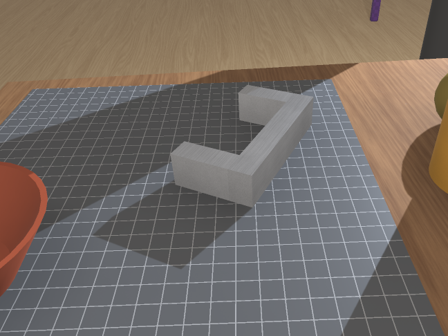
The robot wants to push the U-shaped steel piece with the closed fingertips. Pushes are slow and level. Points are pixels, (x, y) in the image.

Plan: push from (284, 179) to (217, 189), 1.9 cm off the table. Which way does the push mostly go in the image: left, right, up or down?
left

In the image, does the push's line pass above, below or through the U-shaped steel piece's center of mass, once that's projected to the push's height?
Below it

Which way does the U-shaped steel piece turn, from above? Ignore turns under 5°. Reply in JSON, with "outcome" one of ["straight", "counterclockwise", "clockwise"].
{"outcome": "clockwise"}
